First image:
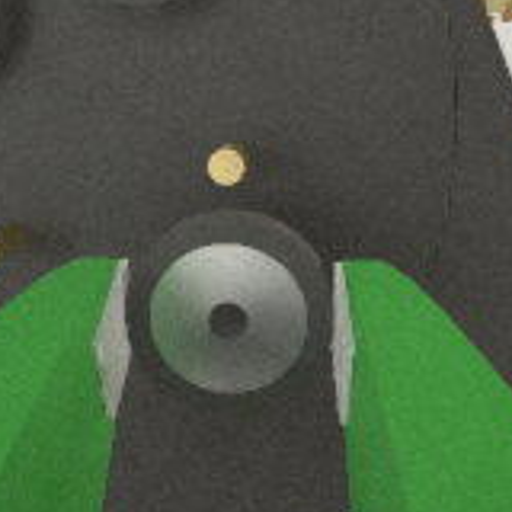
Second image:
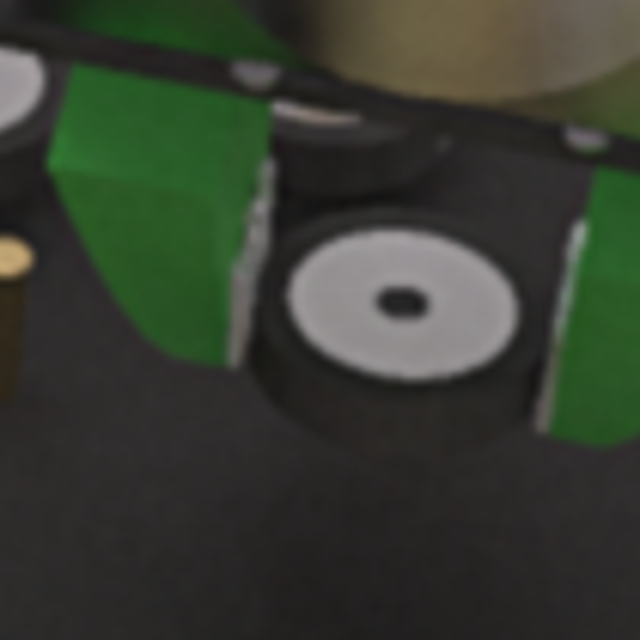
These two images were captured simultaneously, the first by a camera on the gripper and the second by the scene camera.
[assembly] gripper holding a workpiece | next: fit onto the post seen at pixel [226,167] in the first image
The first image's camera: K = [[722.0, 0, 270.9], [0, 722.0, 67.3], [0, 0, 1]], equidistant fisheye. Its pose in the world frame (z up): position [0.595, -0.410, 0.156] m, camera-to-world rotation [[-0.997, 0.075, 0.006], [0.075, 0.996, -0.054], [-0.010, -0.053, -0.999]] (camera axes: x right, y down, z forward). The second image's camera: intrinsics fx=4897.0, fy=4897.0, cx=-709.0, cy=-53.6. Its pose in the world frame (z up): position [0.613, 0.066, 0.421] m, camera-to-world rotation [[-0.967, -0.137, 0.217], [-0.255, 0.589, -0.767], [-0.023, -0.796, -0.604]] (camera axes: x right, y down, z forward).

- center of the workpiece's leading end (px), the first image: (233, 305)
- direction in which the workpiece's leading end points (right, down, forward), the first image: [0.04, 0.05, 1.00]
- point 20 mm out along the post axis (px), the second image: (436, 113)
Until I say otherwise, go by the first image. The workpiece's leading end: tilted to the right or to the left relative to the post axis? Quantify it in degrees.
right, 2 degrees
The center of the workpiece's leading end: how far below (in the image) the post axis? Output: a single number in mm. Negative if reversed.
24.1
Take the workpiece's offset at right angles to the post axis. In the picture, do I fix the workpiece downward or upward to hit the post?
Fix it upward in the picture.
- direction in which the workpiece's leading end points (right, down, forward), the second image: [0.05, 0.80, 0.60]
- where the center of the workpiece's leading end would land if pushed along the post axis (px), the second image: (394, 372)
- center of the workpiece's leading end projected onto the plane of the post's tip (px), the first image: (233, 303)
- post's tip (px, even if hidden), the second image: (416, 242)
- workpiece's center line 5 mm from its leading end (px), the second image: (399, 331)
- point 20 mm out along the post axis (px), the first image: (216, 178)
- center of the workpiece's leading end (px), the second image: (396, 363)
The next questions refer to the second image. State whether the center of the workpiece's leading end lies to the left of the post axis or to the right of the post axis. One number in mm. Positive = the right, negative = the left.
-0.2
